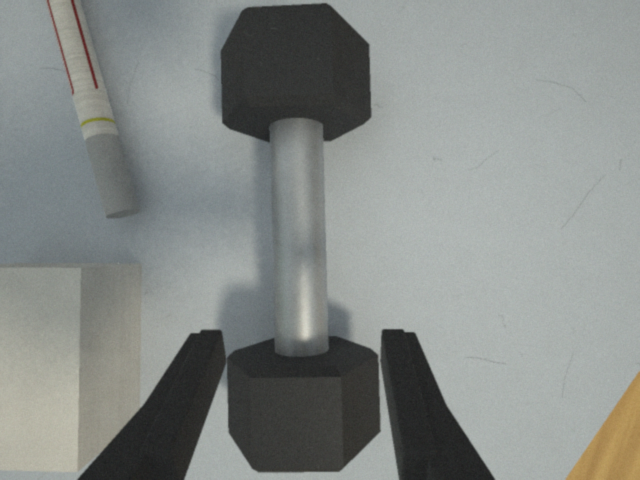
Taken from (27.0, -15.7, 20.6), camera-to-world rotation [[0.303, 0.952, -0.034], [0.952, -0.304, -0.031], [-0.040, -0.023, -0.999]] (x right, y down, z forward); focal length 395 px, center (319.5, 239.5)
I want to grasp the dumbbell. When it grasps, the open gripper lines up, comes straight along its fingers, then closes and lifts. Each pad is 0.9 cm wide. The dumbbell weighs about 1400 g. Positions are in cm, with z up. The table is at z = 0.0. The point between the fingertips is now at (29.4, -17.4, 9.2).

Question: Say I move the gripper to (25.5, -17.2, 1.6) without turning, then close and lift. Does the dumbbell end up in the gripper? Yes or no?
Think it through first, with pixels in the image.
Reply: Open fingertips: (250, 230) and (343, 228)
Their height above the table: 1.6 cm
Way in: clear.
The fingers overlap it by 3.0 cm from their tips.
Width at the pads: 2.4 cm
Once gripped, the pads press on it head-on.
Weight: about 1400 g
Center of mass: (299, 237)
The pads can hold that.
Answer: Yes
